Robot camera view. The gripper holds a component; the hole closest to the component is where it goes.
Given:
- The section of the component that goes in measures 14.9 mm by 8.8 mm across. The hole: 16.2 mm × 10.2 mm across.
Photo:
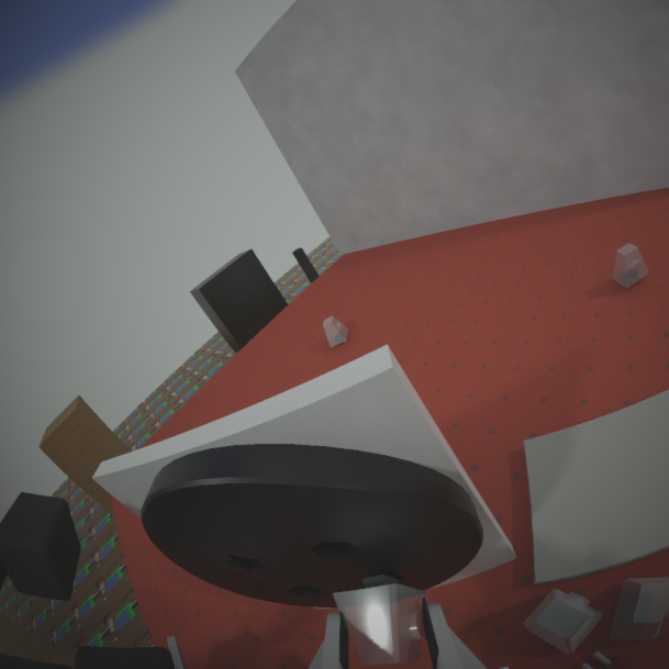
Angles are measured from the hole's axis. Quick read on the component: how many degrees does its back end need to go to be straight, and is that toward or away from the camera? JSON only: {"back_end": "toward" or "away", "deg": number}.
{"back_end": "toward", "deg": 4.5}
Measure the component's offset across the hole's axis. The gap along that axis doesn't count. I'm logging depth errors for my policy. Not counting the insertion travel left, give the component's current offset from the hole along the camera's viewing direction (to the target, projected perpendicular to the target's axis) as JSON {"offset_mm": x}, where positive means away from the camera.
{"offset_mm": -5.2}
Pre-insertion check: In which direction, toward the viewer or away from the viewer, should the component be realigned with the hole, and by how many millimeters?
Away from the viewer, 5.2 mm
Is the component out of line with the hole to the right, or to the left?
left
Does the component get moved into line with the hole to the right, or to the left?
right
